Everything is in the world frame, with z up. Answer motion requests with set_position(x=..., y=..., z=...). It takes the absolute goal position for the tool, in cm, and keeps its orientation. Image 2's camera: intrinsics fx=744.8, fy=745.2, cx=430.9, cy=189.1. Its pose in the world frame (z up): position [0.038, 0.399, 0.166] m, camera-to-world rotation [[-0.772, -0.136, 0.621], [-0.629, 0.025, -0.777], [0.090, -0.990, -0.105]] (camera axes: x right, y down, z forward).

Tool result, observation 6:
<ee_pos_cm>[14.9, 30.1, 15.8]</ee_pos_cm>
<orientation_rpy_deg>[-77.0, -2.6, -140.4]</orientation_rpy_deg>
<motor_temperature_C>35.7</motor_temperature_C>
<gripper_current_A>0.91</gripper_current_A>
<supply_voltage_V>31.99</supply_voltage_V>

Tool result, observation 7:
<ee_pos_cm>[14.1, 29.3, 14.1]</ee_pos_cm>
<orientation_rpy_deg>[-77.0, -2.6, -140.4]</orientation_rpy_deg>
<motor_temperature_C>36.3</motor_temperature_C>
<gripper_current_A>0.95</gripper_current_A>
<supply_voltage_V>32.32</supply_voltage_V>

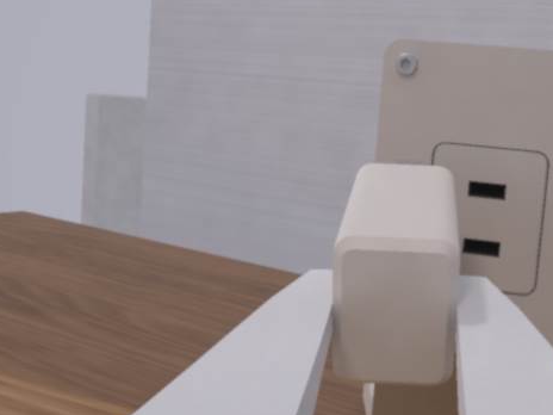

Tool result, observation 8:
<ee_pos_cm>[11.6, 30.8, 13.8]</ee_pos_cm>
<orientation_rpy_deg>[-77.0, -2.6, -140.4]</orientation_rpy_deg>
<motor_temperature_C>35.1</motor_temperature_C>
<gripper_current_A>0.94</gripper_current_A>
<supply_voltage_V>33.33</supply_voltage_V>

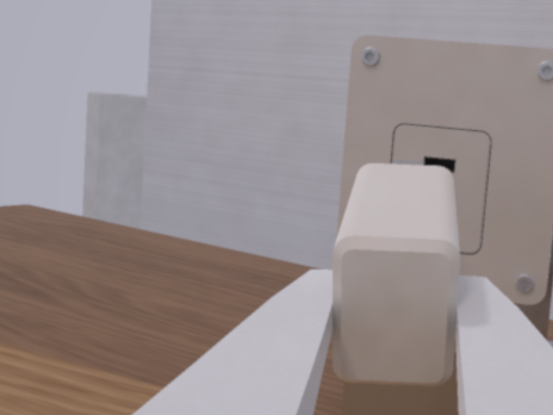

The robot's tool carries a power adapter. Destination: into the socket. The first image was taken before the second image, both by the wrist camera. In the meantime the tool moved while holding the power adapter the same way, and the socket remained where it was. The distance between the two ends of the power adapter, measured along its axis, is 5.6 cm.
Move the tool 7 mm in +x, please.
set_position(x=12.3, y=30.8, z=13.8)
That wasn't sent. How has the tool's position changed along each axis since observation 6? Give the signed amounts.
[-3.3, 0.7, -2.0]
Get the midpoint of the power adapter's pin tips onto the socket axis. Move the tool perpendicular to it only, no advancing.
set_position(x=11.5, y=30.7, z=13.6)
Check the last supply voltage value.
33.33 V
